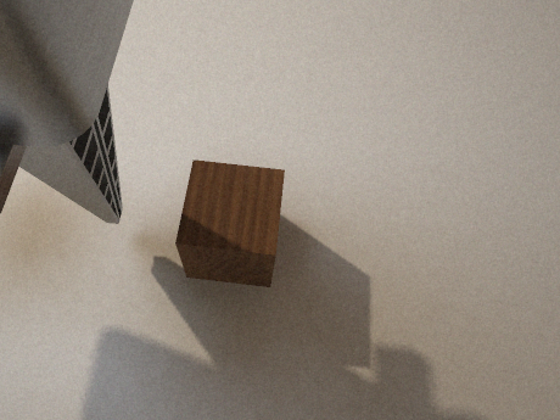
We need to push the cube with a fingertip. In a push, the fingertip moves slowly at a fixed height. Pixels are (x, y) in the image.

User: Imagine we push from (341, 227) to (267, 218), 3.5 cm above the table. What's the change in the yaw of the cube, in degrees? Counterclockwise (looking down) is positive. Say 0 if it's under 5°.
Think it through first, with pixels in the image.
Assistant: In the image, it goes mostly left.
The center of mass is at (233, 226). Projected to the push's height, it's at (232, 210).
The push's line passes through the center of mass.
Pushing left, through the center of mass, slides it with almost no turn.
Answer: 0
